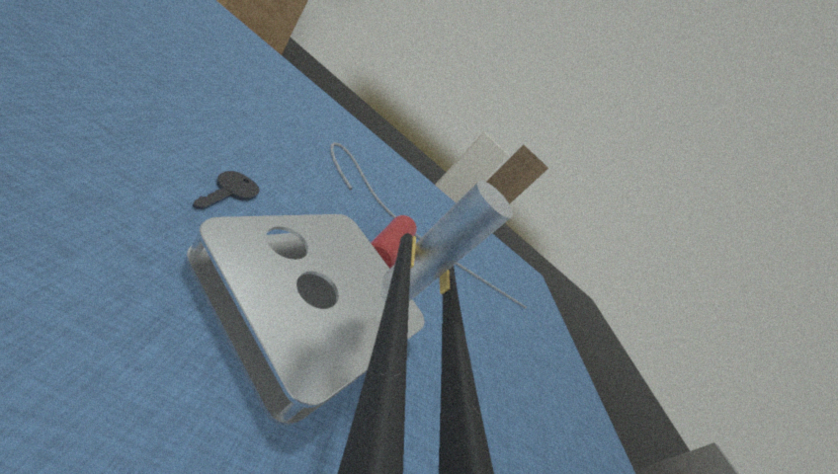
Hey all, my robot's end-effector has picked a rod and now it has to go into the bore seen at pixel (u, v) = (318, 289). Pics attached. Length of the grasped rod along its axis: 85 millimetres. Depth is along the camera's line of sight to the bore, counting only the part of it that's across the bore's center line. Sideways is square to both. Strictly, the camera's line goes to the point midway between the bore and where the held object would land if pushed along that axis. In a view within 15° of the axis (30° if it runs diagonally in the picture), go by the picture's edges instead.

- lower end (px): [386, 297]
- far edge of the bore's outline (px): [330, 279]
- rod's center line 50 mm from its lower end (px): [441, 247]
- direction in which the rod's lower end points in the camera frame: [-0.59, 0.59, 0.55]
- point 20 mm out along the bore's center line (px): [338, 266]
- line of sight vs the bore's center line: 46°
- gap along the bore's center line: 14.5 mm
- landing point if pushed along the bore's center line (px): [371, 311]

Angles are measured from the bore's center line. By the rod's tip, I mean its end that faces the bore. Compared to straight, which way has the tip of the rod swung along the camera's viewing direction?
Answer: Away from the camera

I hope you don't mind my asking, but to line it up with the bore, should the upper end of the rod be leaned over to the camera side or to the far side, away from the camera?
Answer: Far side

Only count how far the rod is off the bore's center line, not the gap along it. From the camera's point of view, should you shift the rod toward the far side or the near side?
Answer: The near side

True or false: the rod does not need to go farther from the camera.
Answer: True
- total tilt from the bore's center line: 9°
